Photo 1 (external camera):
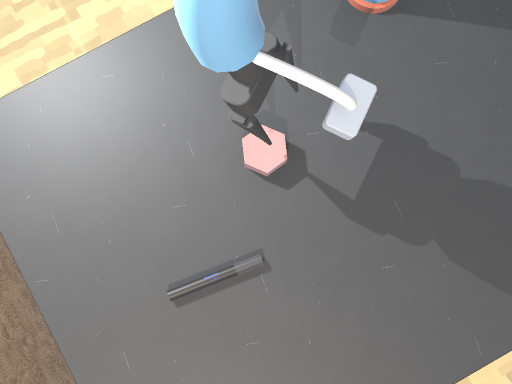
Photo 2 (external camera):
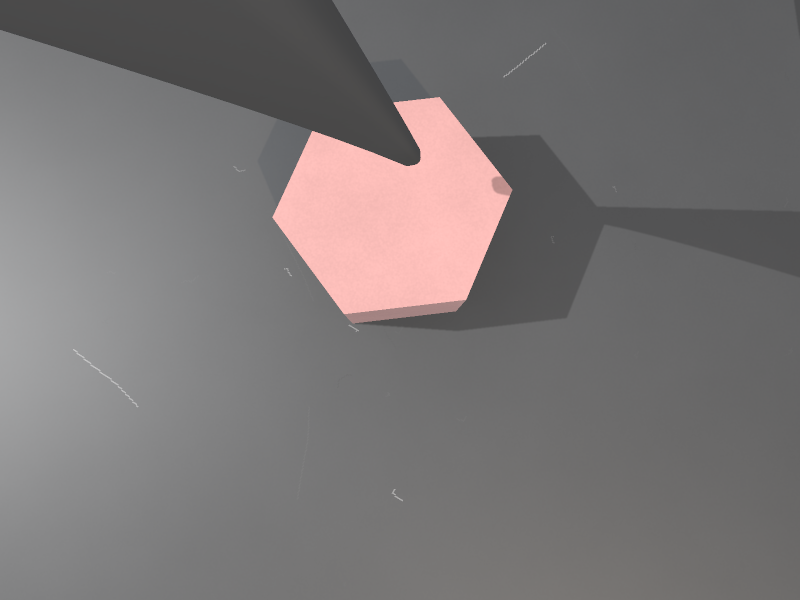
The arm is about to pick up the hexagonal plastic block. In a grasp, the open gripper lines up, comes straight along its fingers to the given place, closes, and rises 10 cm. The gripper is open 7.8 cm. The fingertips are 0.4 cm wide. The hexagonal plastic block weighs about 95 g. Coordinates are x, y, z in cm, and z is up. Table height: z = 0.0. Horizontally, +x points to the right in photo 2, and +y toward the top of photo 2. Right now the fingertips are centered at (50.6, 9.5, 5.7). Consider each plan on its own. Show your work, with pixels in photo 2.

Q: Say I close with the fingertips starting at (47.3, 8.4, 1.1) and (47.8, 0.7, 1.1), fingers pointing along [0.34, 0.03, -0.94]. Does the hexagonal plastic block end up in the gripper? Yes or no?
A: Open fingertips: (299, 113) and (313, 351)
Their height above the table: 1.1 cm
Way in: clear.
The fingers overlap it by 2.4 cm from their tips.
They meet a corner or a slope.
That's too steep for friction to hold.
Answer: No

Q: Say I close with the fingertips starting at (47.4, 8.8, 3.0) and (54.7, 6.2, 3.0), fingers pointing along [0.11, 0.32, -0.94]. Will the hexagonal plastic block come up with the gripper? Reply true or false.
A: Open fingertips: (293, 76) and (541, 159)
Their height above the table: 3.0 cm
Way in: clear.
The fingers overlap it by 0.5 cm from their tips.
They meet a corner or a slope.
That's too steep for friction to hold.
Answer: false

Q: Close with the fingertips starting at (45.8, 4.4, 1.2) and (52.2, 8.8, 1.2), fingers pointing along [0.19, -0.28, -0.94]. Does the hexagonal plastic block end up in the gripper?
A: Open fingertips: (250, 232) and (451, 99)
Their height above the table: 1.2 cm
Way in: clear.
The fingers overlap it by 2.4 cm from their tips.
They meet a corner or a slope.
That's too steep for friction to hold.
Answer: No.

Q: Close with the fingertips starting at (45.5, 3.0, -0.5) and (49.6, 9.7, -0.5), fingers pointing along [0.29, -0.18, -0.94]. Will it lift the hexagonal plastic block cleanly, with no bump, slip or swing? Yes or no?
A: Open fingertips: (253, 283) and (371, 96)
Their height above the table: -0.5 cm
Way in: a finger hits the table at (363, 82).
Answer: No

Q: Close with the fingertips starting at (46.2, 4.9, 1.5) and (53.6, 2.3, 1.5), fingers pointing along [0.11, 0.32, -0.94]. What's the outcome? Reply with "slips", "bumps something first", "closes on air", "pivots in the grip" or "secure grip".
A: Open fingertips: (262, 215) and (497, 296)
Their height above the table: 1.5 cm
Way in: clear.
The fingers overlap it by 2.1 cm from their tips.
Width at the pads: 5.9 cm
Once gripped, the pads press on it head-on.
Weight: about 95 g
Center of mass: (393, 217)
The pads can hold that.
Answer: secure grip

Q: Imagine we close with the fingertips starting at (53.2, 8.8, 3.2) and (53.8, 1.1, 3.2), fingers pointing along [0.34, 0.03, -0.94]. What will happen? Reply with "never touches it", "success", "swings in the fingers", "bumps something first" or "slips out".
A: Open fingertips: (489, 72) and (514, 334)
Their height above the table: 3.2 cm
Way in: clear.
The fingers overlap it by 0.3 cm from their tips.
They meet a corner or a slope.
That's too steep for friction to hold.
Answer: slips out
